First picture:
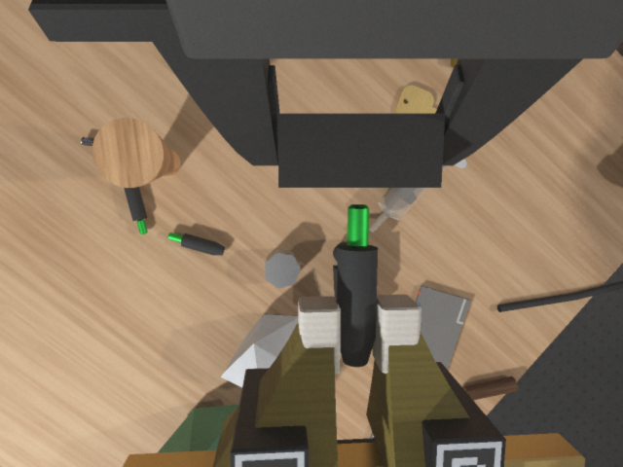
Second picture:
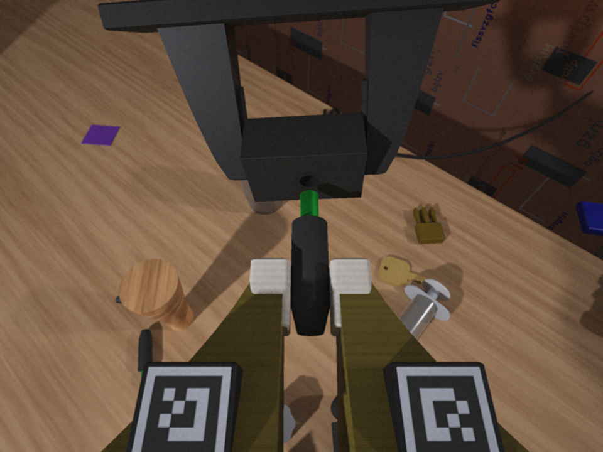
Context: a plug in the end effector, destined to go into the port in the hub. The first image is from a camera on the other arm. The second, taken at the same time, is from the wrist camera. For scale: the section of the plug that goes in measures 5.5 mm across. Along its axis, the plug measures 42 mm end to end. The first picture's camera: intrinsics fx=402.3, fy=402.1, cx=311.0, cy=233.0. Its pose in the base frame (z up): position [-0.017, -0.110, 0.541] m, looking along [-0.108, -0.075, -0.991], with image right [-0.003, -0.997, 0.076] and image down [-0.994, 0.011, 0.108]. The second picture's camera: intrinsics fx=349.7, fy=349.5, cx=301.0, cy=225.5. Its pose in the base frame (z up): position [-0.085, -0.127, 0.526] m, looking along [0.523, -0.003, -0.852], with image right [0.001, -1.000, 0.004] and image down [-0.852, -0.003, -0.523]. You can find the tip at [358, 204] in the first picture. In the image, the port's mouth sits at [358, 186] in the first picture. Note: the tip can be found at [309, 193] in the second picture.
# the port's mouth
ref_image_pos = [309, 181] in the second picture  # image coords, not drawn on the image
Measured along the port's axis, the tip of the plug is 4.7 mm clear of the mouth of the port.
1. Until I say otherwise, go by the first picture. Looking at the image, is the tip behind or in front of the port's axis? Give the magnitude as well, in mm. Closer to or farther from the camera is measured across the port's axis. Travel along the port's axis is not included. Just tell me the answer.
In front, 0.2 mm
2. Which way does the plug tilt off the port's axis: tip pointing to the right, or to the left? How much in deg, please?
0°
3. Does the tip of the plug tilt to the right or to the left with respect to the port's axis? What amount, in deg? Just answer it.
0°
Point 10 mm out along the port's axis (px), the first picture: [357, 225]
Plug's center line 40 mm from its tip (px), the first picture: [355, 354]
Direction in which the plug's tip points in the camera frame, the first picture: [0.00, -0.99, -0.15]
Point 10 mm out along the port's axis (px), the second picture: [309, 208]
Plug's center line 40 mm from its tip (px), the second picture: [310, 325]
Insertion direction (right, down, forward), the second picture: [0.00, -0.87, 0.49]
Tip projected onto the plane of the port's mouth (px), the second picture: [309, 180]
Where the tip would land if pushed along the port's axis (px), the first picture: [358, 186]
